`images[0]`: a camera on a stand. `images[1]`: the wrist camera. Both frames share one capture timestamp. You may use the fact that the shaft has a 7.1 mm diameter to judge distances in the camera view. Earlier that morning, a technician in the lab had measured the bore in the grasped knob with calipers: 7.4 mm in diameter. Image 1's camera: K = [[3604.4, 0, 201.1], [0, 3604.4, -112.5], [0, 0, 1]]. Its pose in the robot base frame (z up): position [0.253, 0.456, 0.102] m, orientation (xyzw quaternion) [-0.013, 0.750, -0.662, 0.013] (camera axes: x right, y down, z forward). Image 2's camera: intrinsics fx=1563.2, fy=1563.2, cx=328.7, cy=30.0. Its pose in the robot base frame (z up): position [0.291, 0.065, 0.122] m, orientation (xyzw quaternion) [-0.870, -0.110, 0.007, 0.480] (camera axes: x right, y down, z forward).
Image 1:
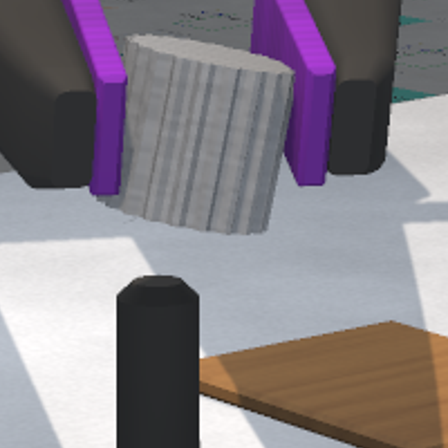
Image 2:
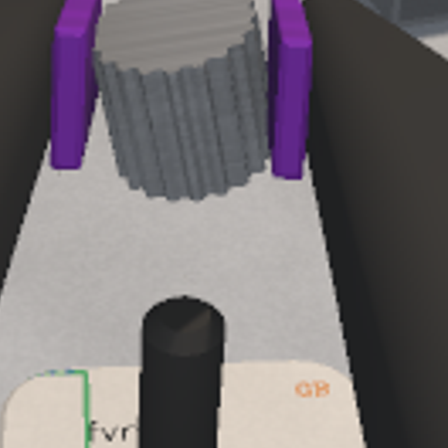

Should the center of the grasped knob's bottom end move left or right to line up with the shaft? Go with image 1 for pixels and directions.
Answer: Left
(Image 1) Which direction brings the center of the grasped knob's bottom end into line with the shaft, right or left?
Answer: Left
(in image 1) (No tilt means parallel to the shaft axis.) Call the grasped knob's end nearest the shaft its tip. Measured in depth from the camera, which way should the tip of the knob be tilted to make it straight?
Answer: Away from the camera
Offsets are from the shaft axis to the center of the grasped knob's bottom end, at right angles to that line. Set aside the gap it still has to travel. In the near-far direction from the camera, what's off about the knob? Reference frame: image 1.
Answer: It's too near the camera.
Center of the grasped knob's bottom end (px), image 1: (181, 213)
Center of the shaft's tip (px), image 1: (157, 280)
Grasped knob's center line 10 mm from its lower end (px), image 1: (204, 92)
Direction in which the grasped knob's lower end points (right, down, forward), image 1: [-0.19, 0.98, 0.07]
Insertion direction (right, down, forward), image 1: [0.00, 0.99, 0.12]
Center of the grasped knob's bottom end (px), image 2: (197, 149)
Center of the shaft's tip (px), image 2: (184, 313)
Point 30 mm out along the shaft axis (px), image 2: (202, 10)
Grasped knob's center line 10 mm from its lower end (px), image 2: (178, 55)
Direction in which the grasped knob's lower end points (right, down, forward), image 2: [0.11, 0.83, 0.55]
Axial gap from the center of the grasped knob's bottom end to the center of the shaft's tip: 8 mm
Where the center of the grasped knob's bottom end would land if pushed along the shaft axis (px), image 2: (192, 223)
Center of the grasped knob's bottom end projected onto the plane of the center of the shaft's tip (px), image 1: (181, 313)
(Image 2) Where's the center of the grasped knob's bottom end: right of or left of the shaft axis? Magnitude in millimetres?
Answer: 0 mm
